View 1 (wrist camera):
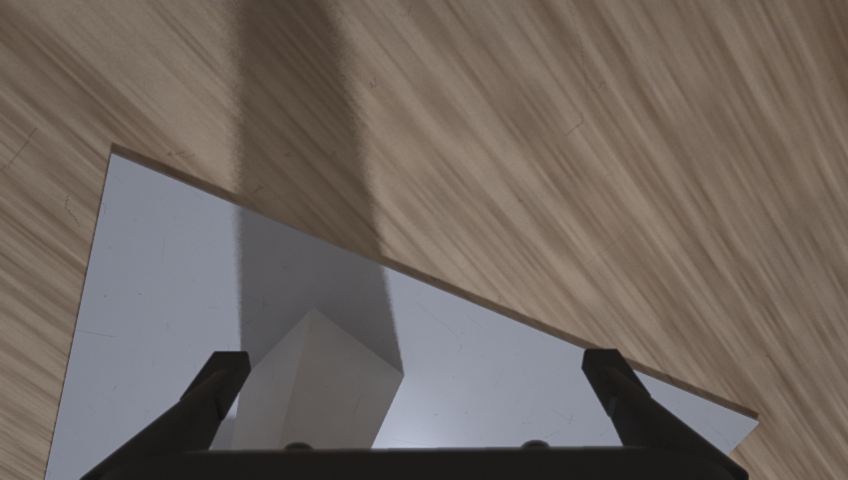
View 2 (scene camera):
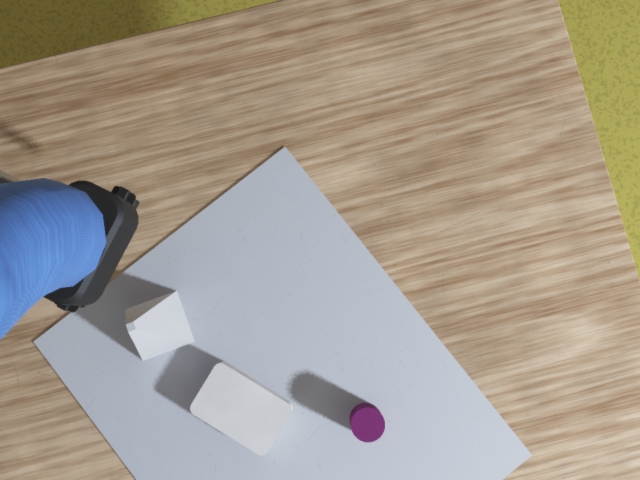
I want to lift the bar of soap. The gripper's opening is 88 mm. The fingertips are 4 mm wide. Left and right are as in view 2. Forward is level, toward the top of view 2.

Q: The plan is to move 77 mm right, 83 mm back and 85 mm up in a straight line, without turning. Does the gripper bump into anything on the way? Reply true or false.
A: false
